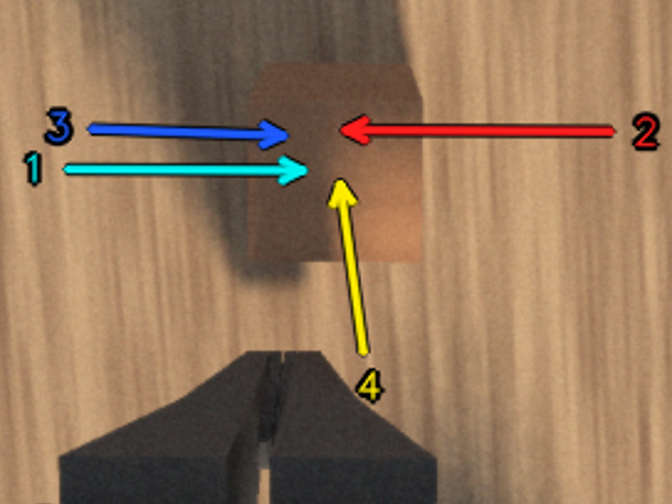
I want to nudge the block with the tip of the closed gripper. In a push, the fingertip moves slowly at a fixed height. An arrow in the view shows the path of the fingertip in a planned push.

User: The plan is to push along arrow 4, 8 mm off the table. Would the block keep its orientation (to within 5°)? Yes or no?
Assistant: Yes
